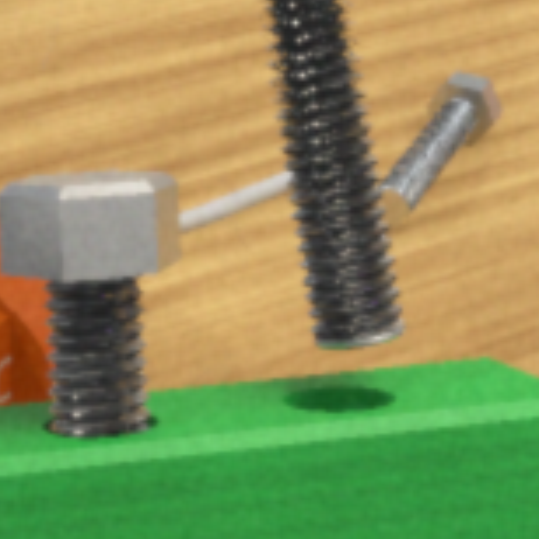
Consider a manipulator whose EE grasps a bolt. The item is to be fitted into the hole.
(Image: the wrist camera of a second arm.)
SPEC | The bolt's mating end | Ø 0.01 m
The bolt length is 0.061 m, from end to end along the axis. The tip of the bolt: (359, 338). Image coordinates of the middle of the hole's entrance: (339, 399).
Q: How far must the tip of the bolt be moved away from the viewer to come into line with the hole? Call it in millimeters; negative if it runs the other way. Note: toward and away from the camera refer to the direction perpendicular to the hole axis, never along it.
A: -4.7
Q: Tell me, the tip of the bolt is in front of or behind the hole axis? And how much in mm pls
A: Behind, 4.7 mm
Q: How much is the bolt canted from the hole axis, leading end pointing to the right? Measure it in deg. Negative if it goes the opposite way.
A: 7.7
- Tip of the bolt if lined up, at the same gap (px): (337, 347)
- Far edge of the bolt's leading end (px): (359, 329)
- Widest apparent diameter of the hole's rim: 114 px
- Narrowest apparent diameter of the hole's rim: 26 px
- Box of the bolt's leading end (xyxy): [313, 326, 406, 350]
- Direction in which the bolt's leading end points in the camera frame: [0.19, 0.97, 0.15]
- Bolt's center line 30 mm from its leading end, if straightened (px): (351, 46)
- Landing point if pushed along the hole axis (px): (361, 388)
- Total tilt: 7.8°
